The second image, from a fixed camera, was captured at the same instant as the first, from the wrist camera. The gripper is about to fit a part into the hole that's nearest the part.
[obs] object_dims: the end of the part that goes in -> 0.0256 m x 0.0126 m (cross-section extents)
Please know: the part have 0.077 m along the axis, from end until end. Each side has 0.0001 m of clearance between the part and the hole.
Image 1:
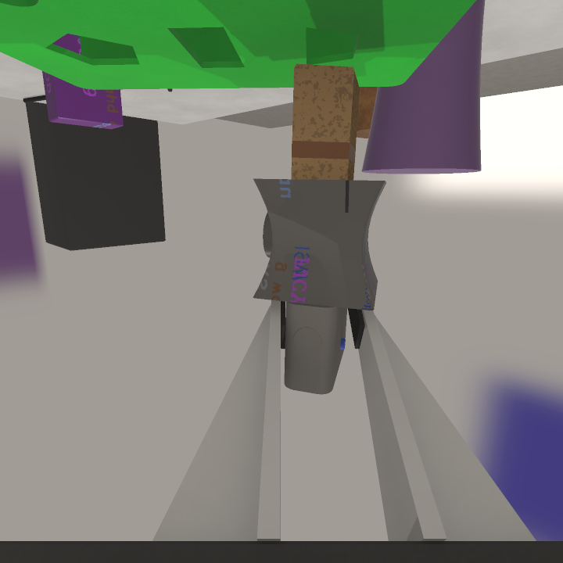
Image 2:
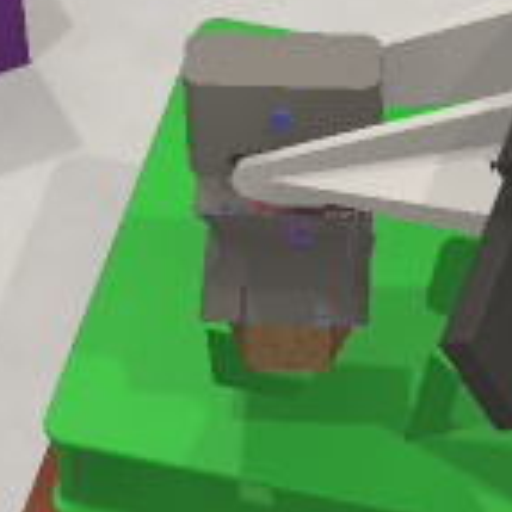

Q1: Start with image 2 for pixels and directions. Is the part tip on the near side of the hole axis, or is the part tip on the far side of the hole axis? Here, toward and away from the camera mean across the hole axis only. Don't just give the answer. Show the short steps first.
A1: Image 2: tip at (289, 345), hole at (261, 366)
Image 1: tip at (331, 77), hole at (331, 48)
Let g be the gap along the axis, d the offset away from image 2's camera, and s the offset to the right in image 2
s ≈ 5.4 mm
In image 2 it looks 3.8 mm out along the axis: 0.62 g + 0.79 d - 0.01 s = 3.8
In image 1 it looks 6.1 mm out along the axis: 0.95 g + 0.07 d - 0.31 s = 6.1
Solving: g = 8.3 mm, d = -1.6 mm
Answer: Near side

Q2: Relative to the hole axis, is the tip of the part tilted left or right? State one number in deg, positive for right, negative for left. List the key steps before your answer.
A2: Tip at (289, 345)
50 mm back along its center line: (285, 166)
If it were straight, that would be at (287, 169)
The difference has a component of 1.7 px left
At about 5.65 px/mm, that's 1.7 / 5.65 = 0.3 mm
Its rear end leans asin(0.3 / 50) = 0° that way
Answer: 0

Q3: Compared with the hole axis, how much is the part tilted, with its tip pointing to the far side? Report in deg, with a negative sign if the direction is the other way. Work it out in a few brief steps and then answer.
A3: If it were straight, the part would be seen about 38° from end-on
It's seen about 39° from end-on
Its rear end leans 39 - 38 = 1° to the far side, so its tip points to the near side
Answer: -1

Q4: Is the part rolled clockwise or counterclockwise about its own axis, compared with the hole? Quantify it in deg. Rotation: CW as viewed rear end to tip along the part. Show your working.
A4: Across its tip, its midline runs from (228, 343) to (350, 347)
Matched to the hole, that would run from (230, 334) to (349, 356)
So it's rolled about 12° counterclockwise
Answer: 12° counterclockwise

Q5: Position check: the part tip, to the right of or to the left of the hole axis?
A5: Right

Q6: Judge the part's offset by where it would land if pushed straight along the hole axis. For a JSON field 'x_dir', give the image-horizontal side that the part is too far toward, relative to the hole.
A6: right
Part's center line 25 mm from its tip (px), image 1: (326, 182)
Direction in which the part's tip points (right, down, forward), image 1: [0.02, -0.97, -0.25]
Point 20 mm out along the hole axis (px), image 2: (259, 300)
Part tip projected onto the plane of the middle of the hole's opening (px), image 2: (290, 372)
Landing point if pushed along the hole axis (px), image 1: (332, 39)

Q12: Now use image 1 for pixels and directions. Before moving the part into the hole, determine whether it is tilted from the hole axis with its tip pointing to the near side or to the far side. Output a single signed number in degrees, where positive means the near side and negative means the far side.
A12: 0
